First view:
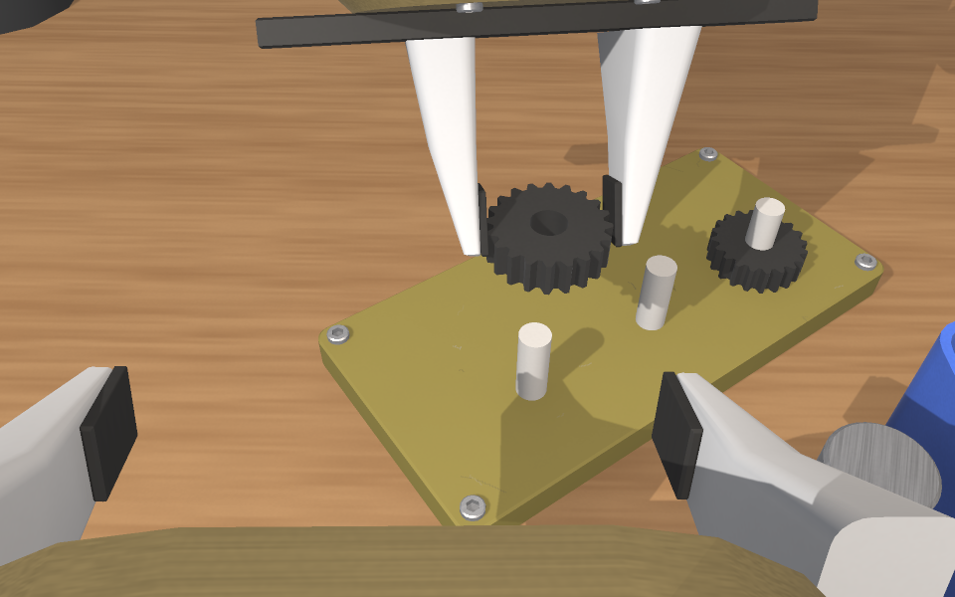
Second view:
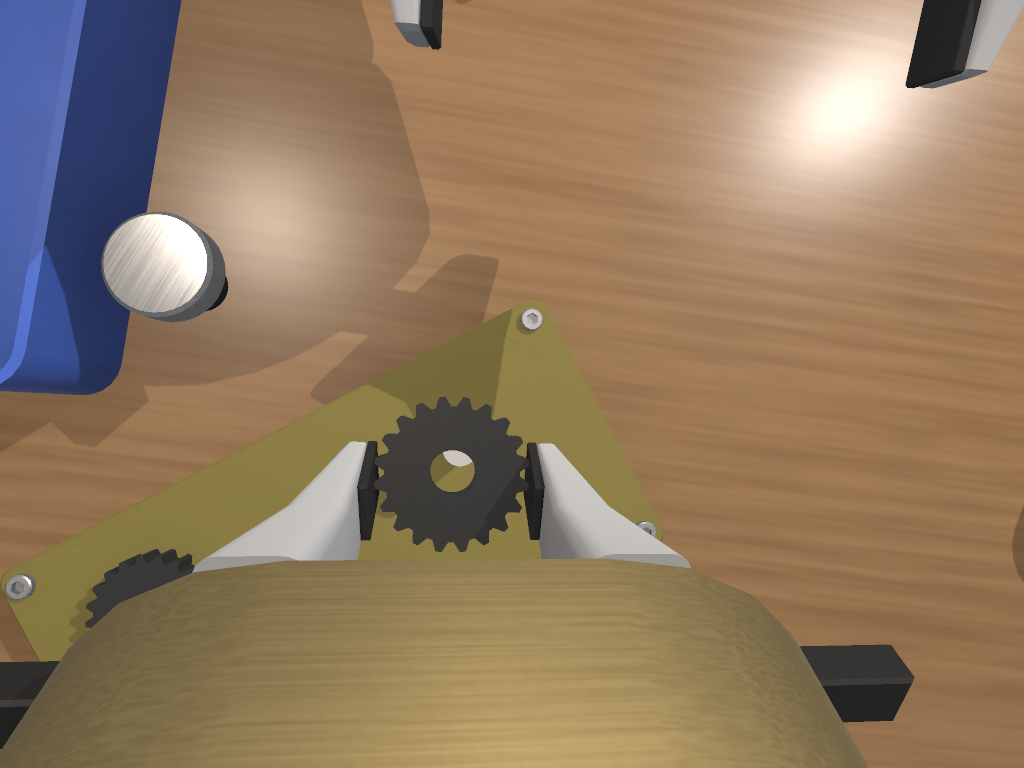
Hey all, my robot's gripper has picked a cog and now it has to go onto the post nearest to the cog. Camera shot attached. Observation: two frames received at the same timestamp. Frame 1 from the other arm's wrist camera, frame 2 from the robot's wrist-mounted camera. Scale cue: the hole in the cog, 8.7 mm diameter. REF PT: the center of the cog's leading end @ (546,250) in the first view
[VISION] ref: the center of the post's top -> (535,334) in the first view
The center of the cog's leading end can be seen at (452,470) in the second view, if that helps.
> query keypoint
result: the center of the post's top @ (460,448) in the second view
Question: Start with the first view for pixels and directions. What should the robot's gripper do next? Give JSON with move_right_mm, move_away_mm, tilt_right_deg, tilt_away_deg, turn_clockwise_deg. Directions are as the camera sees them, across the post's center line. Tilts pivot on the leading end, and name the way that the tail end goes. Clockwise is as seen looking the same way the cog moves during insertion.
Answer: {"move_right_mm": -1.1, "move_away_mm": -3.0, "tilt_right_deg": 0, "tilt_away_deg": 0, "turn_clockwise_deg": 0}
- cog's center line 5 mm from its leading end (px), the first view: (548,234)
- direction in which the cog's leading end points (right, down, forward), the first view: [-0.01, 0.70, 0.72]
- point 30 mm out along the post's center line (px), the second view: (461,457)
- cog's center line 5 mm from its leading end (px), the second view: (452,472)
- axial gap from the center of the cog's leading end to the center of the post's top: 26.5 mm
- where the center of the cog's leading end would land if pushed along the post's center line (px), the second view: (452,460)
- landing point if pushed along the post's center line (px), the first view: (540,326)
